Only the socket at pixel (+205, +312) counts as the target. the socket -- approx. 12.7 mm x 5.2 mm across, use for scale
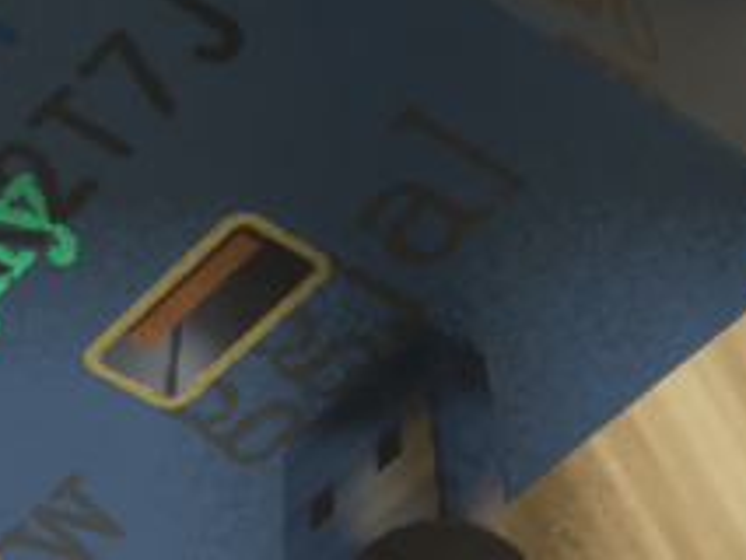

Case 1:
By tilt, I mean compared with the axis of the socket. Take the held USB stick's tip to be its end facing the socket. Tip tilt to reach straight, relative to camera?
2° toward the camera.
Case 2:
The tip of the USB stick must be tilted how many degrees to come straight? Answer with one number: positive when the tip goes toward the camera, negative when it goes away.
+2°
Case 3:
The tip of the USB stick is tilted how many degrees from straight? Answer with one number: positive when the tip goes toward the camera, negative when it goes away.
-2°
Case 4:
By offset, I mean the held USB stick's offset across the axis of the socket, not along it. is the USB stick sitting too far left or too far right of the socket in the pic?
too far right
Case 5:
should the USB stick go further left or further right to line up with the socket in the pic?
further left
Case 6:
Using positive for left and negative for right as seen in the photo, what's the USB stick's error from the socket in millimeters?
-9.5 mm
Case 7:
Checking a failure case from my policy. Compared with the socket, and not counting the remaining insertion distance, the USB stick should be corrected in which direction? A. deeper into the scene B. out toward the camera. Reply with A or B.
B
